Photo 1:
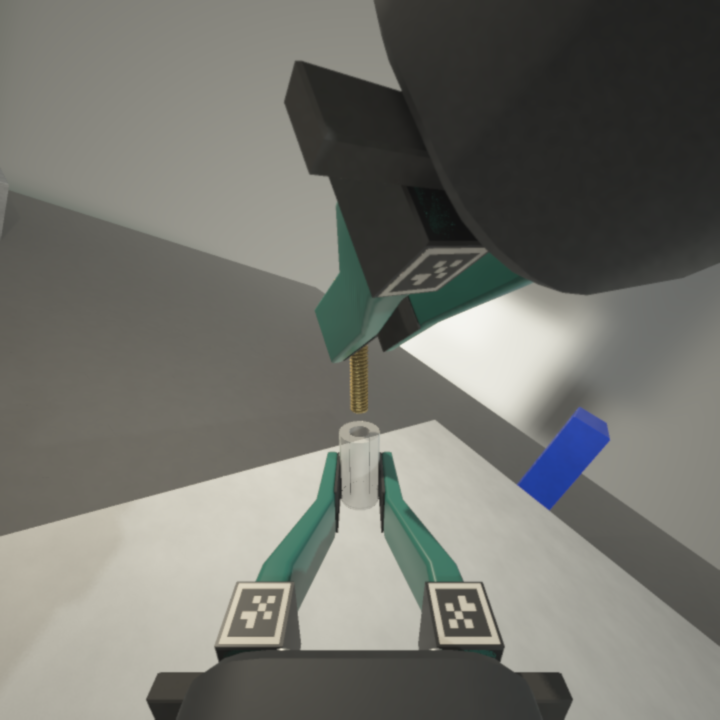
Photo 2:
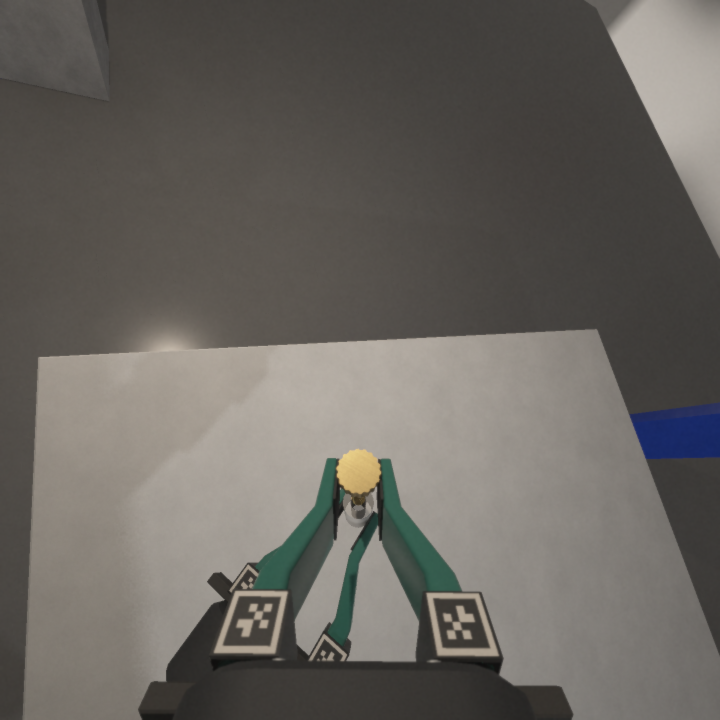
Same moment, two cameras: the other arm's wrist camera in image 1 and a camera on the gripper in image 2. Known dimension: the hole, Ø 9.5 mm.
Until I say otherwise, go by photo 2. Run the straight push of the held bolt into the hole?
Yes. It's lined up and straight, so guide it straight in.
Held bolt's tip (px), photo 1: [359, 409]
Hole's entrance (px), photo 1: [359, 431]
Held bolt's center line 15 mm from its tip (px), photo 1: [359, 378]
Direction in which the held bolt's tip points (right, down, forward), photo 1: [0.01, 0.94, 0.33]
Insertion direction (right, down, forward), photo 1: [0.01, 0.94, 0.33]
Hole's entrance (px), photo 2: [358, 502]
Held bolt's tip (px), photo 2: [358, 498]
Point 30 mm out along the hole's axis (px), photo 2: [358, 490]
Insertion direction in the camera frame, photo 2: [-0.01, 0.56, 0.83]
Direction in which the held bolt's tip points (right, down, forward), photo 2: [-0.01, 0.56, 0.83]
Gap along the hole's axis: 11 mm
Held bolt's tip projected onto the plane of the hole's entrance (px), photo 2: [358, 502]
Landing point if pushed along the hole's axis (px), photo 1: [359, 431]
